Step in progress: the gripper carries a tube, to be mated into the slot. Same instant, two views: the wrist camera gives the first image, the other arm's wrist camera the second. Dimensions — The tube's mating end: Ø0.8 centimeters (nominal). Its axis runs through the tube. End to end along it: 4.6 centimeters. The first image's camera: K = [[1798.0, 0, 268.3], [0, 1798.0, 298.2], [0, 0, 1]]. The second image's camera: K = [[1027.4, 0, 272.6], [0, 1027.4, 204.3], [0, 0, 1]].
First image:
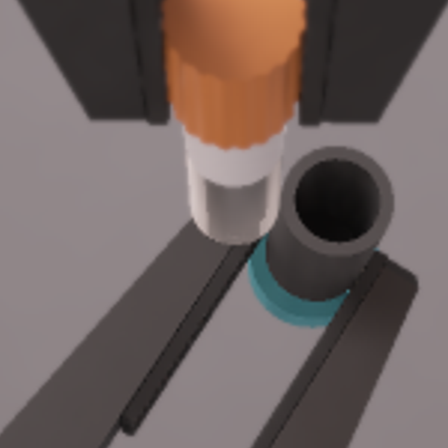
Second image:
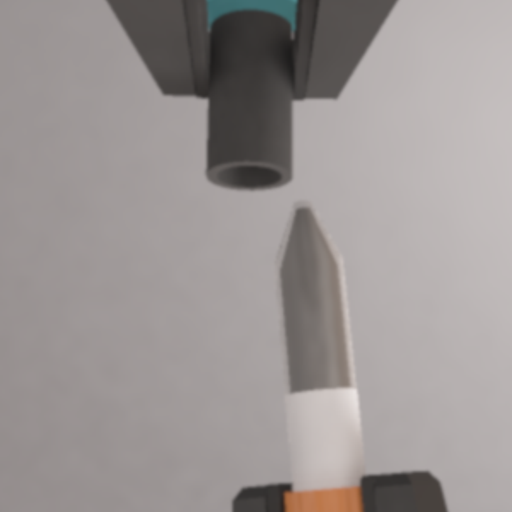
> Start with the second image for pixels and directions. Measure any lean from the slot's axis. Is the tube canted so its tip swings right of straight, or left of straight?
Left
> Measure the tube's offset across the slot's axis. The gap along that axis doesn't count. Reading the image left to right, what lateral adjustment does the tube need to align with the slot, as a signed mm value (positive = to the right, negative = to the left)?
-6.6 mm
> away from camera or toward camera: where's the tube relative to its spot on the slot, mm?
toward camera, 9.4 mm
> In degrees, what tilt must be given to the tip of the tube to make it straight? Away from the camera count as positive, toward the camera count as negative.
+2.1°
